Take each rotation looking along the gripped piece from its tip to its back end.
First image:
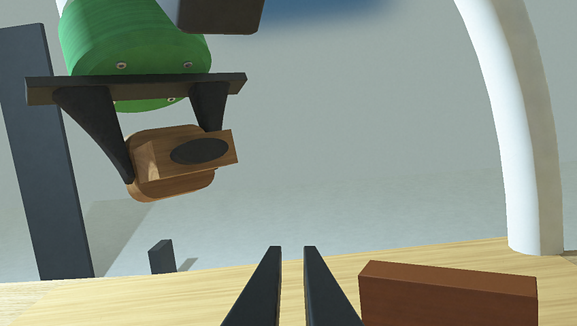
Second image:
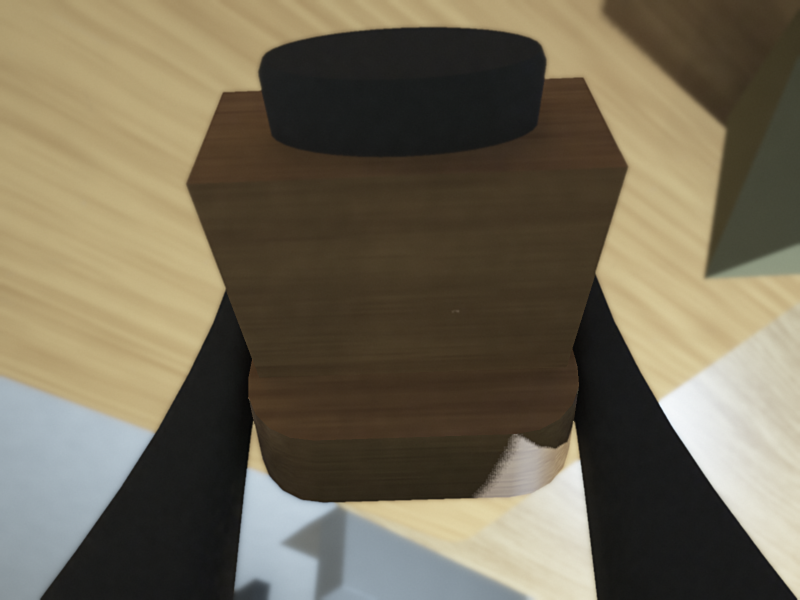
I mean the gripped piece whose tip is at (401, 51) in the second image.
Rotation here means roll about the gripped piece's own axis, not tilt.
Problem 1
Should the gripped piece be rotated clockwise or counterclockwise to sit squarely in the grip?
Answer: clockwise
